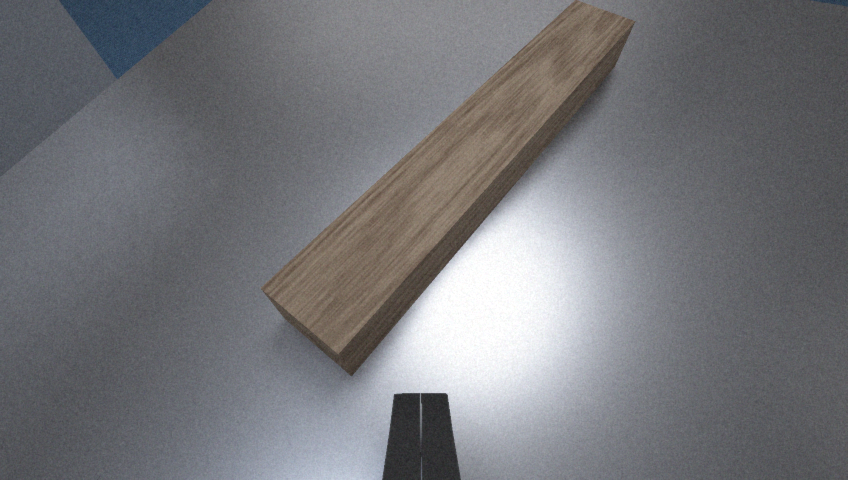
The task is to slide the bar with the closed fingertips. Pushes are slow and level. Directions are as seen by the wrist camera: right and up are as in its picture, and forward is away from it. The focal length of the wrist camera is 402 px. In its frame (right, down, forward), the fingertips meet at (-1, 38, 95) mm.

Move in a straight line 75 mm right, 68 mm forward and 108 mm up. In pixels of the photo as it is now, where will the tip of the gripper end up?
(606, 67)

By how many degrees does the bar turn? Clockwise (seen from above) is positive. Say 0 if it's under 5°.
0

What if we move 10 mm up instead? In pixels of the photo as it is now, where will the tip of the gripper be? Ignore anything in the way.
(420, 361)

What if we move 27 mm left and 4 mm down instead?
(308, 421)

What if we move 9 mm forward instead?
(421, 389)
